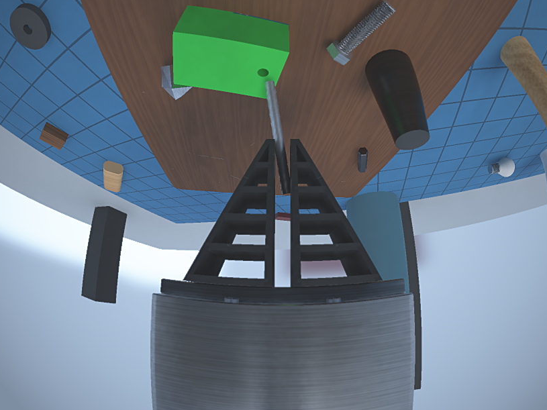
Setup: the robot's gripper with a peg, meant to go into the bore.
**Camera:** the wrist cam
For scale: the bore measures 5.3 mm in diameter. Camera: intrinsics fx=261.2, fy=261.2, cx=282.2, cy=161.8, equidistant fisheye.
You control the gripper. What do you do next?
Swing the peg's back end 11° left and 23° towards the camera, pivoting on its tip. Move the peg 3.4 mm left and 4.2 mm towards the camera. Then guide it straight in.
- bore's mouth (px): (263, 72)
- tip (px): (269, 82)
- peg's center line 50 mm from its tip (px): (286, 187)
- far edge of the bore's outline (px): (262, 76)
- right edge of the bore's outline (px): (268, 73)
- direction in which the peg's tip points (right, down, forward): [-0.16, -0.99, 0.07]
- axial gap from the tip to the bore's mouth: 2.2 mm
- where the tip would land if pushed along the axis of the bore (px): (269, 79)
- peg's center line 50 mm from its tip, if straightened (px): (265, 179)
